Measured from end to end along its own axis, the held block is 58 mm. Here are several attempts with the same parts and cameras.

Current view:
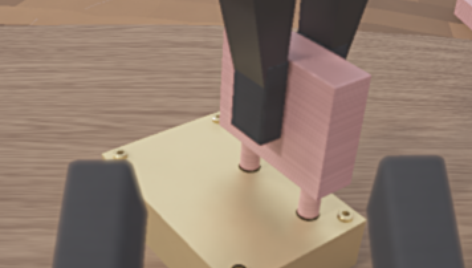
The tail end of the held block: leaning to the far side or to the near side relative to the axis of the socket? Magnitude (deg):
0°

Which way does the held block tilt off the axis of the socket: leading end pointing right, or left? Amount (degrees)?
0°

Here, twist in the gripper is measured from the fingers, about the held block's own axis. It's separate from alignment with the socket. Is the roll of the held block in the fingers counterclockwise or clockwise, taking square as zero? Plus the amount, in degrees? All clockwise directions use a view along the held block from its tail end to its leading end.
0°

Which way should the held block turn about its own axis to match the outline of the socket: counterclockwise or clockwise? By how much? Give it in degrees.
0°
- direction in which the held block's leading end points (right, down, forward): [-0.08, 0.79, 0.61]
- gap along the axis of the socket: 0.6 mm

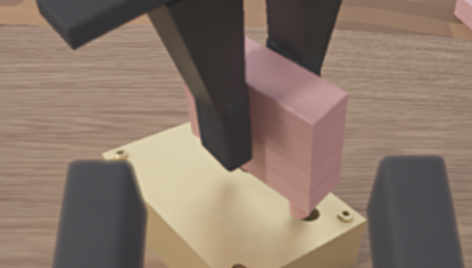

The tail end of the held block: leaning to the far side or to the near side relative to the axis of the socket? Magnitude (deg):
near side, 15°

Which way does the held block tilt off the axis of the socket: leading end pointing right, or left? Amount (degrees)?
right, 5°

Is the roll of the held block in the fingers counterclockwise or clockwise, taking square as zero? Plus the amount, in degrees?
counterclockwise, 9°

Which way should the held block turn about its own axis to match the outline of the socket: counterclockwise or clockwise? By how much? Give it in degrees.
clockwise, 9°
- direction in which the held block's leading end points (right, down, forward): [0.03, 0.62, 0.79]
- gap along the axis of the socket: 3.9 mm

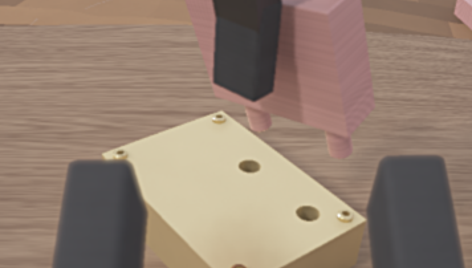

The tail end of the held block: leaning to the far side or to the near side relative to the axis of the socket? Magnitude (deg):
near side, 7°

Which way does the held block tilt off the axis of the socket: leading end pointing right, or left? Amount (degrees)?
right, 16°

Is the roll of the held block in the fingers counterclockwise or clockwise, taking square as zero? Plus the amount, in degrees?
clockwise, 1°

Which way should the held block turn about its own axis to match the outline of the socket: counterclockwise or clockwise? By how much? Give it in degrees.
clockwise, 12°
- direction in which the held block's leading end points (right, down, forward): [0.21, 0.72, 0.67]
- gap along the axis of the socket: 26.9 mm

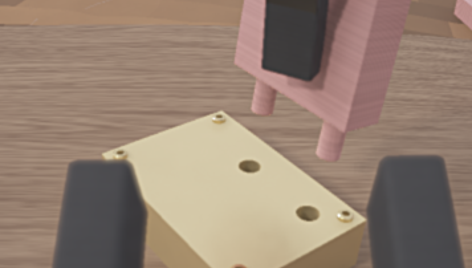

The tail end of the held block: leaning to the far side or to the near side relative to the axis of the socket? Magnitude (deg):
far side, 6°

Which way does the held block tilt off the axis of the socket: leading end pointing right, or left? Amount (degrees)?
left, 5°

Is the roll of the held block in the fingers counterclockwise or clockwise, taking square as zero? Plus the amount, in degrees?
clockwise, 25°

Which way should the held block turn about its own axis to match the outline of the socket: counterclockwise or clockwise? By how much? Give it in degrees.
0°
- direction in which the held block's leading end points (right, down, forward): [-0.16, 0.84, 0.52]
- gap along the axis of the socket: 27.7 mm

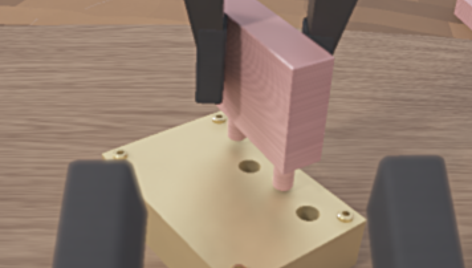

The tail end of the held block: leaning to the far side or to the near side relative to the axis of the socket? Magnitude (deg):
near side, 4°

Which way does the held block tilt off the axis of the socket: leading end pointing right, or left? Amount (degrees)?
right, 1°

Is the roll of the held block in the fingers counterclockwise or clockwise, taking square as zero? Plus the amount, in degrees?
counterclockwise, 31°

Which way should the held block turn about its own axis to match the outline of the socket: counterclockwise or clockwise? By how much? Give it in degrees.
counterclockwise, 7°
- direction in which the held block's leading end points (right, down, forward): [-0.05, 0.75, 0.66]
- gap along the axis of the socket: 2.1 mm

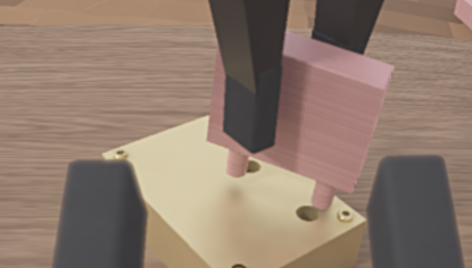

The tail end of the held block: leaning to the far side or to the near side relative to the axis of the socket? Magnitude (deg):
near side, 3°

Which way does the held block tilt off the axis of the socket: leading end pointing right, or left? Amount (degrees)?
left, 4°

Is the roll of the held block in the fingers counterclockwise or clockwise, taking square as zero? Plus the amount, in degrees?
counterclockwise, 30°

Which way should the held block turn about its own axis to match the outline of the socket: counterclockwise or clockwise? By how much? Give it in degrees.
clockwise, 30°
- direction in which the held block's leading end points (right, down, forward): [-0.15, 0.75, 0.65]
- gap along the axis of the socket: 2.9 mm

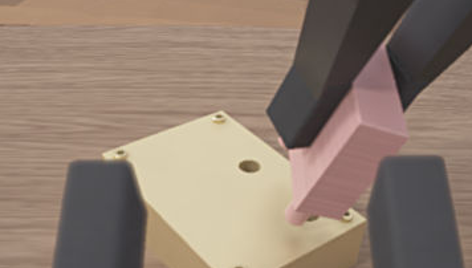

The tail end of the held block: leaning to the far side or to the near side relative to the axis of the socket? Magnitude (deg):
near side, 11°

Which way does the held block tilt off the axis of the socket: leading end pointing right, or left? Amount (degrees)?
left, 19°

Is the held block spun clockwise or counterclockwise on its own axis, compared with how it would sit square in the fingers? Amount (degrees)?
clockwise, 24°

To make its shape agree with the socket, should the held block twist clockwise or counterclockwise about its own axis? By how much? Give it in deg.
counterclockwise, 34°
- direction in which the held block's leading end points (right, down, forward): [-0.38, 0.59, 0.71]
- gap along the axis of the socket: 8.8 mm

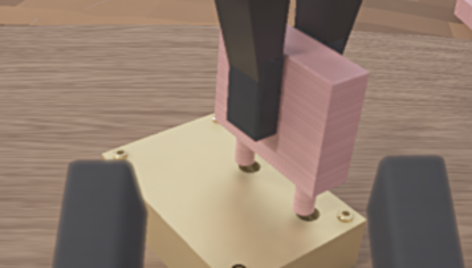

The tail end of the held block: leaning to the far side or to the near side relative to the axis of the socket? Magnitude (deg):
0°

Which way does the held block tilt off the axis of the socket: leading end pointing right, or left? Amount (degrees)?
left, 1°

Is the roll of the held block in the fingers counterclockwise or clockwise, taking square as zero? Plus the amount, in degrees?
0°

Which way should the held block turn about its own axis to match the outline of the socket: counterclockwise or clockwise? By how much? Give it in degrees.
0°
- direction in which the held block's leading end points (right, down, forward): [-0.10, 0.79, 0.61]
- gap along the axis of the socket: 2.9 mm
